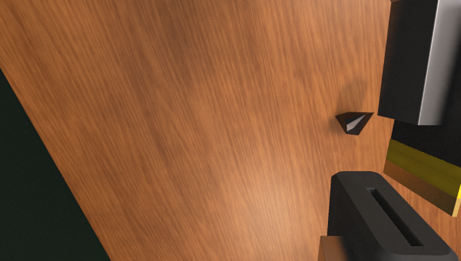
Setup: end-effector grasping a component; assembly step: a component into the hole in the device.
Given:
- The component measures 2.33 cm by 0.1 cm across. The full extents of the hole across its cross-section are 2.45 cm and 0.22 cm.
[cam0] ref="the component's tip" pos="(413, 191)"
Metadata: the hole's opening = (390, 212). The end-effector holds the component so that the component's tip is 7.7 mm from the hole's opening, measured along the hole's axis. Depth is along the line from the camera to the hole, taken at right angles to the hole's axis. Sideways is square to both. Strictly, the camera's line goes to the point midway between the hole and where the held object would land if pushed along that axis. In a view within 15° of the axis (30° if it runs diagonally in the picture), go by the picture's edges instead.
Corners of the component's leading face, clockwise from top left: (383, 172), (386, 172), (456, 216), (451, 216)
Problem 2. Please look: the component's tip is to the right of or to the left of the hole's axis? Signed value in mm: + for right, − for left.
4.1
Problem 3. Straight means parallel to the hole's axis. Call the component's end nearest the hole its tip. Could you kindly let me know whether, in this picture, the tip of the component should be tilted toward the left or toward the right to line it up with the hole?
The tip should be tilted toward the right.
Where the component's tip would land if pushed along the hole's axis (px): (408, 218)
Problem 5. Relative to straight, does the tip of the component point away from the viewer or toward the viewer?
toward
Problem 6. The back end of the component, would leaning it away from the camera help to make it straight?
No
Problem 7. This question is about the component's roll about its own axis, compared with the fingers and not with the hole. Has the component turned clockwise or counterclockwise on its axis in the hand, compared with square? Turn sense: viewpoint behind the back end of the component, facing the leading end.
Clockwise
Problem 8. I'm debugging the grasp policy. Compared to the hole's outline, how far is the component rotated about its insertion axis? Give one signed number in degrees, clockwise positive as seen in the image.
-8°
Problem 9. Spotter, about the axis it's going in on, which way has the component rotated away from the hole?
Counterclockwise
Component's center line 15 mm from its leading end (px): (427, 130)
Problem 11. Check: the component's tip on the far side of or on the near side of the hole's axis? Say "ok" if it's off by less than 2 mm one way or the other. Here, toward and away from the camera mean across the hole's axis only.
ok
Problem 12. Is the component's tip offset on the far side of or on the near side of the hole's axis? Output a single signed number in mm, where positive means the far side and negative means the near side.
-0.6
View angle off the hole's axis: 59°
